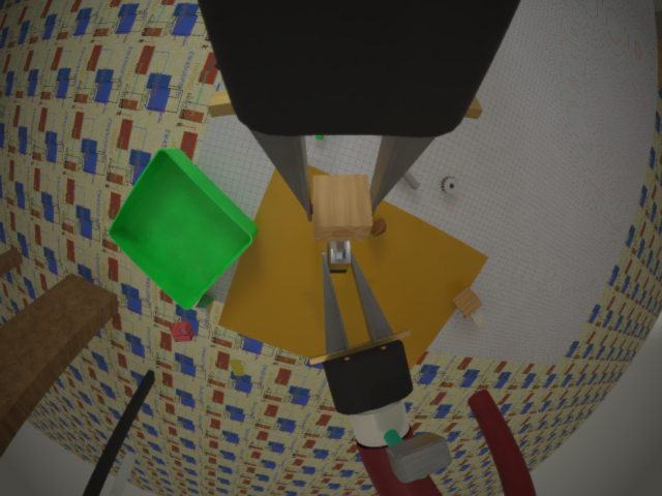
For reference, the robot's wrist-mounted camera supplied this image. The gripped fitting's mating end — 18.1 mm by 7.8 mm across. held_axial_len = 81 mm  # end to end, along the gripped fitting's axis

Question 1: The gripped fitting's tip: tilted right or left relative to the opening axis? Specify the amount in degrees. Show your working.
Tip at (337, 245)
50 mm back along its center line: (339, 220)
If it were straight, that would be at (345, 221)
The difference has a component of 5.1 px left
At about 1.47 px/mm, that's 5.1 / 1.47 = 3.5 mm
Its rear end leans asin(3.5 / 50) = 4° that way, so its tip points right
So: Right, 4 degrees
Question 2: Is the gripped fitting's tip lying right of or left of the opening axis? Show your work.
Tip at (337, 245), opening at (340, 248)
Gap along the axis ≈ 6.0 mm
Pushed straight in, it lands at (336, 247)
Its miss has a component of 3.5 px left
Scale that way ≈ 1.15 px/mm
Offset = 3.5 / 1.15 = 3.0 mm
So: Left
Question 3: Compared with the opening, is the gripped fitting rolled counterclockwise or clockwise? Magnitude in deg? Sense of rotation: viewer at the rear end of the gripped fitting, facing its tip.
0 degrees
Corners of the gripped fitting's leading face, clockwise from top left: (334, 238), (340, 238), (341, 252), (334, 252)
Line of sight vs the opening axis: 20 degrees
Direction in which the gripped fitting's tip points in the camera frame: [-0.01, 0.32, 0.95]
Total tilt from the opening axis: 4 degrees
